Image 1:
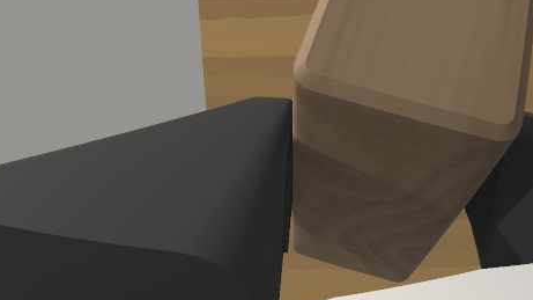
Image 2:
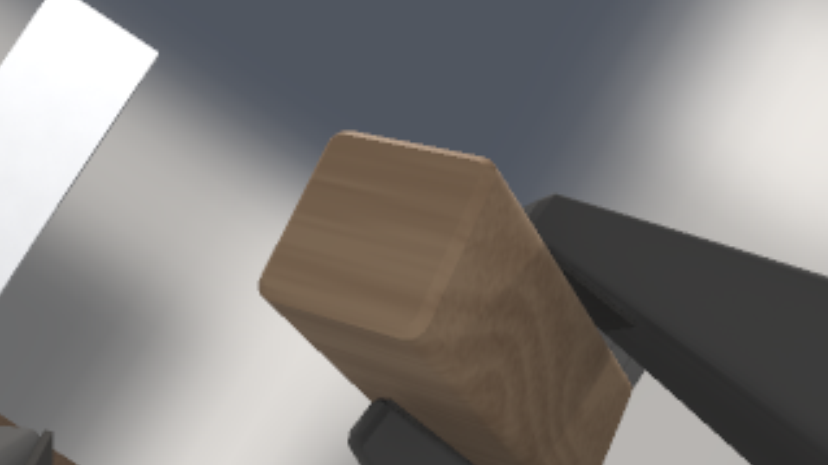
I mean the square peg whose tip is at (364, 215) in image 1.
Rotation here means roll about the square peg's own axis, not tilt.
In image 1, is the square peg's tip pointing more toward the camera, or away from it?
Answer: away
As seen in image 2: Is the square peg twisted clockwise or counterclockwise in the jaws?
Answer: counterclockwise
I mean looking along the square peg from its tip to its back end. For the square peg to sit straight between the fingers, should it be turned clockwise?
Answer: yes
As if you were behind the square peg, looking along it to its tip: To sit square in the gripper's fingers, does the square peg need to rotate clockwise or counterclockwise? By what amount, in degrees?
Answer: 15° counterclockwise
